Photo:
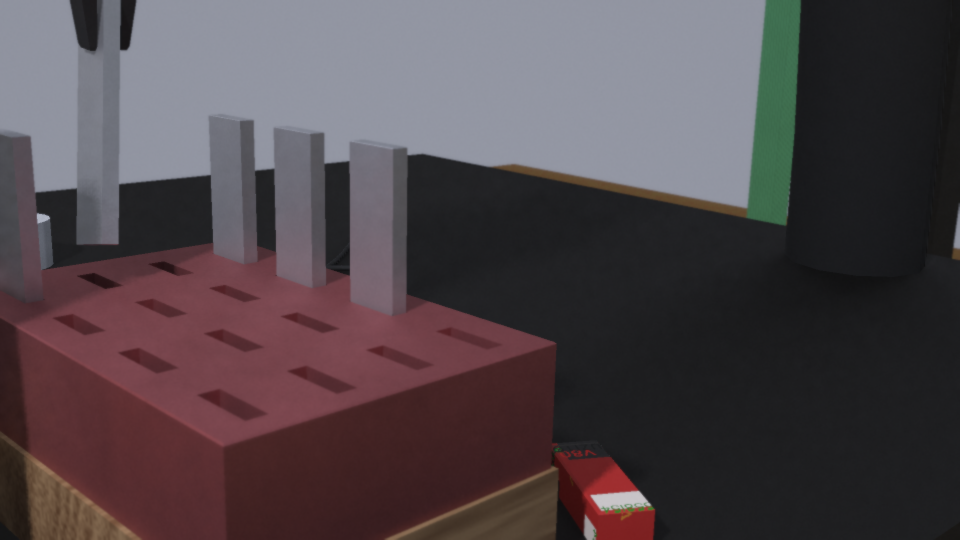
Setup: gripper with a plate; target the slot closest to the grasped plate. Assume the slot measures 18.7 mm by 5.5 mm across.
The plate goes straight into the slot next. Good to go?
Not yet. Tilt the plate's back end 4° left and 14° toward the camera, pivoting on its bottom. Turn it 2° counterclockwise, as seen from its back end. Then push it straight in.
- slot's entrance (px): [99, 280]
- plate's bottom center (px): [97, 244]
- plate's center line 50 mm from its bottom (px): [98, 71]
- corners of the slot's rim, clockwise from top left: [76, 275], [94, 272], [123, 285], [105, 289]
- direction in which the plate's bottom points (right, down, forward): [-0.01, 1.00, 0.00]
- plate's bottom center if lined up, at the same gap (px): [97, 244]
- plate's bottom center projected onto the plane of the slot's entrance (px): [99, 280]
